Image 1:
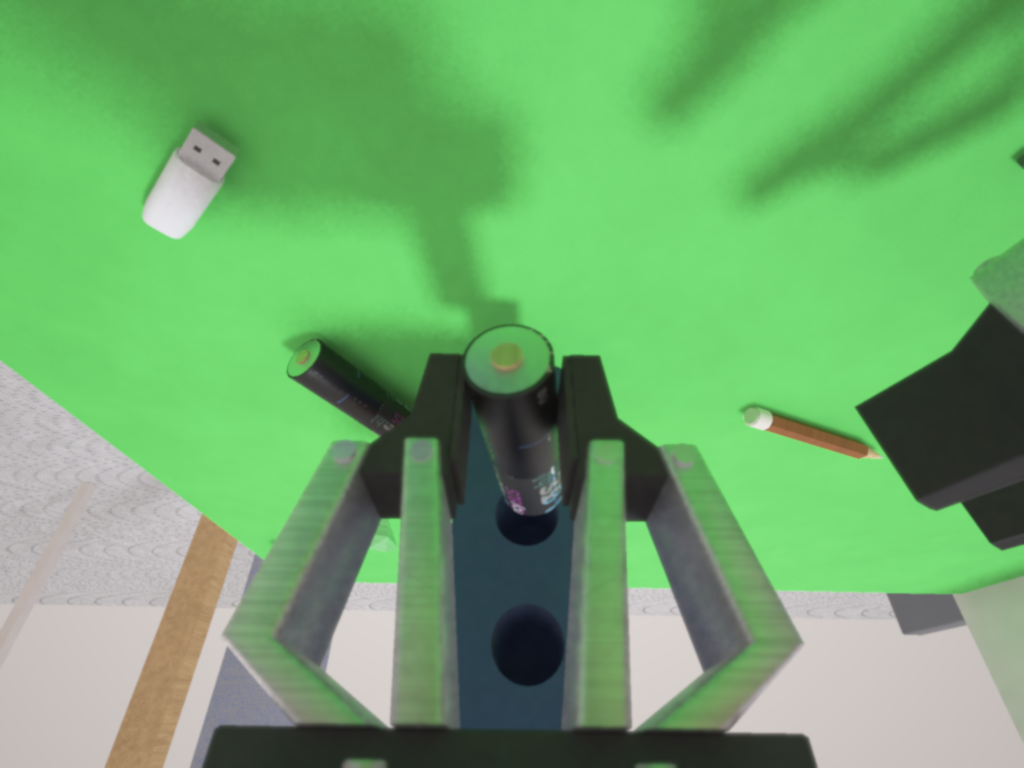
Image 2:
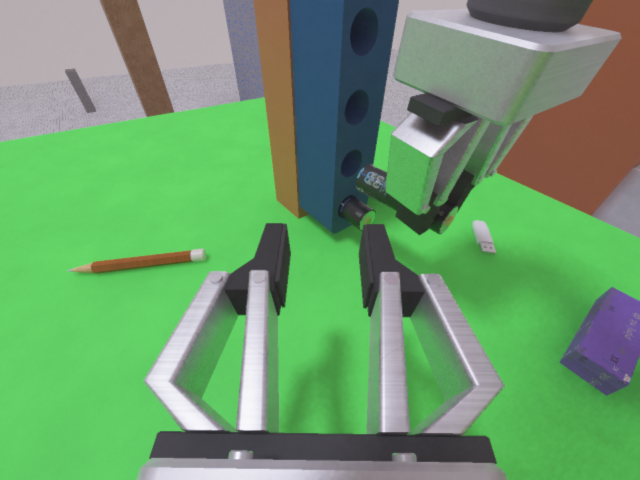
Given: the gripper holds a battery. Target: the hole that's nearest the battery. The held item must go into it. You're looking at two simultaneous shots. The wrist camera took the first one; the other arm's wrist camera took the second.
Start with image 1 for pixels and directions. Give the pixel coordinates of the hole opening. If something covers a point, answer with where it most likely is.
(526, 514)

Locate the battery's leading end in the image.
(533, 485)

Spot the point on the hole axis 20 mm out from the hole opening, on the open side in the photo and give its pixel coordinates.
(525, 492)

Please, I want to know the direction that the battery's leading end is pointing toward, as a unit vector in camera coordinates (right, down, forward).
[0.12, 0.57, 0.81]

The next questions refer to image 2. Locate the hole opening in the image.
(351, 163)

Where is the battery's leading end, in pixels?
(364, 177)

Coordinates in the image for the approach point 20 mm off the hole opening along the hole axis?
(369, 174)

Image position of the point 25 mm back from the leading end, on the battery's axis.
(391, 191)

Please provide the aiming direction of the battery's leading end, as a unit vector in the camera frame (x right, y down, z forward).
[-0.69, -0.51, 0.52]

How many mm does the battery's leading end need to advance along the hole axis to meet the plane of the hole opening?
17.5 mm

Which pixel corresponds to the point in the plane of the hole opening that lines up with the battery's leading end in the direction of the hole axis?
(349, 168)

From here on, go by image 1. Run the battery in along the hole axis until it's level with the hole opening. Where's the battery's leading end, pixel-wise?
(533, 505)

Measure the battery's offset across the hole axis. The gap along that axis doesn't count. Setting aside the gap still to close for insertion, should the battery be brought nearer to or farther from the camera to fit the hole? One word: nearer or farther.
nearer

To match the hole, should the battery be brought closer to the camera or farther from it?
Closer

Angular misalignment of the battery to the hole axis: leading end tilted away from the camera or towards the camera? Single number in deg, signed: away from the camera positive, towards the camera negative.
0

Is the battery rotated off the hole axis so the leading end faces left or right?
right

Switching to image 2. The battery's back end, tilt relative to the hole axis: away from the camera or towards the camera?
away

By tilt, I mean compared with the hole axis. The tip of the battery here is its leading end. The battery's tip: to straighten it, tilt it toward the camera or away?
Away, by 3°.
